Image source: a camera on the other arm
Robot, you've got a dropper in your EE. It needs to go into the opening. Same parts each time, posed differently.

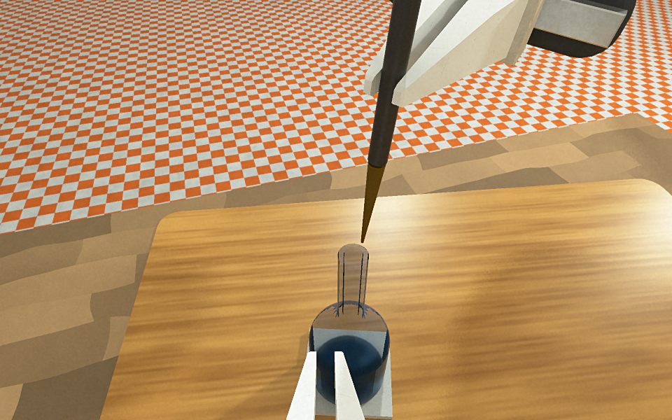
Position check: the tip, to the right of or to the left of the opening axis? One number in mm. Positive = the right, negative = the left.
2.9
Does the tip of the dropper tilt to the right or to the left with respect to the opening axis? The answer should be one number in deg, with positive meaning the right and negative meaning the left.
-4
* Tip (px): (362, 242)

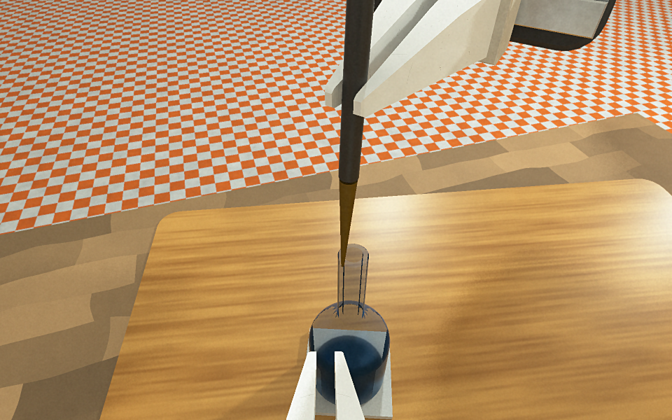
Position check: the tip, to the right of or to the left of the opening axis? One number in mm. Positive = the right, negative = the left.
-3.7
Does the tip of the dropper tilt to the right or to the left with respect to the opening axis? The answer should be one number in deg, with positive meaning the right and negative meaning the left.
-2
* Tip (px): (342, 265)

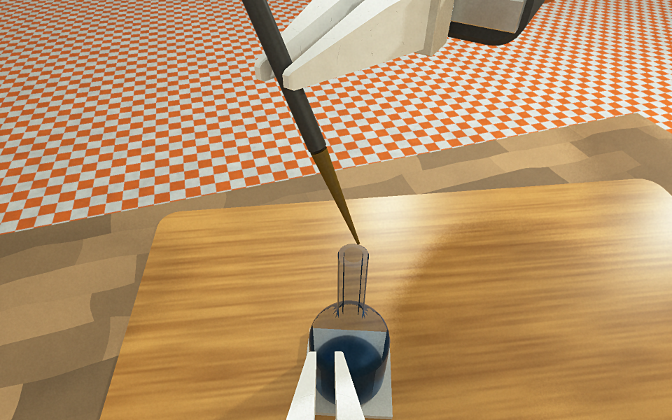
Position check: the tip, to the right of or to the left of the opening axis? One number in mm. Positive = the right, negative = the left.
1.6
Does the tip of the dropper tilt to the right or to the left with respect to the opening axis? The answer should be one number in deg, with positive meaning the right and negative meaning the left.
22
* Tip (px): (358, 243)

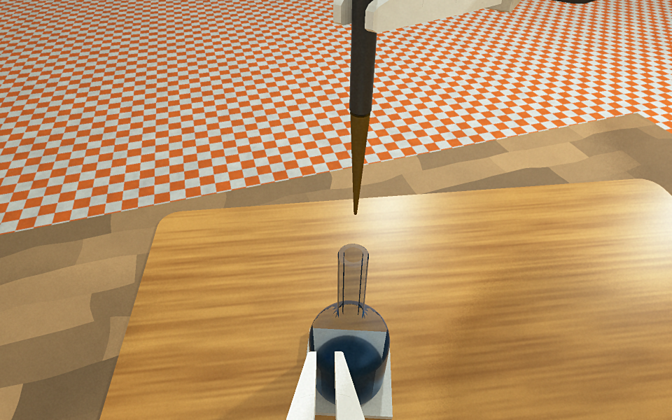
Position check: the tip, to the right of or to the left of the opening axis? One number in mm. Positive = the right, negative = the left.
0.0
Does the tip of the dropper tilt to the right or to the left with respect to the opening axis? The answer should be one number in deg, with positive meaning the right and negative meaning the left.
0
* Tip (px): (355, 213)
